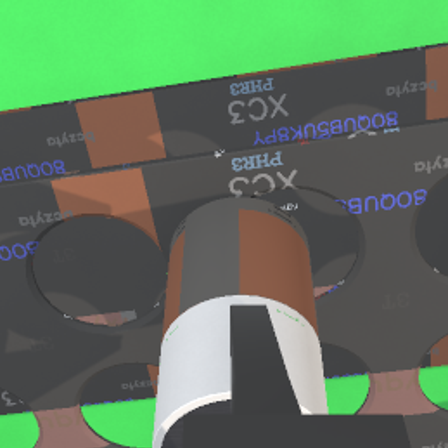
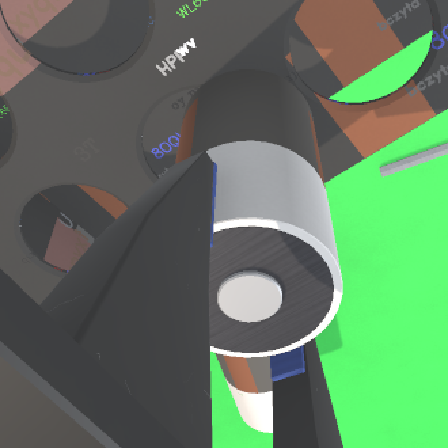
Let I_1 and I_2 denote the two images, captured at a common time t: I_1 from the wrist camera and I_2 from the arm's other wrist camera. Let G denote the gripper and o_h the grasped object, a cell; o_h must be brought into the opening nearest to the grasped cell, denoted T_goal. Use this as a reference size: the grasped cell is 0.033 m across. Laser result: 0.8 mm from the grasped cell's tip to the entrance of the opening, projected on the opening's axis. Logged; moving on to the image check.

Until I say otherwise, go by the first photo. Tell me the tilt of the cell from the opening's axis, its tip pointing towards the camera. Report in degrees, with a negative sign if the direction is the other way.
3

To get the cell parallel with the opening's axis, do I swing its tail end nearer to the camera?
Yes
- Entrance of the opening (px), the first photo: [289, 252]
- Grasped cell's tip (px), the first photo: [239, 254]
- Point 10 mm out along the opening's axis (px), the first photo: [292, 276]
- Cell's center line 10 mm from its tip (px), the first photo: [239, 280]
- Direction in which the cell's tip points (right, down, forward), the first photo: [0.03, -0.63, 0.77]
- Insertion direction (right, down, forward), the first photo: [0.02, -0.60, 0.80]
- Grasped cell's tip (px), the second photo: [247, 130]
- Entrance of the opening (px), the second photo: [206, 148]
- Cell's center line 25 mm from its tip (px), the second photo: [248, 184]
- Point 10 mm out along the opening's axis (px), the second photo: [205, 170]
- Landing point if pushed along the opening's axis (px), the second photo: [247, 128]
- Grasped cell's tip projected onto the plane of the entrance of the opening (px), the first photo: [239, 252]
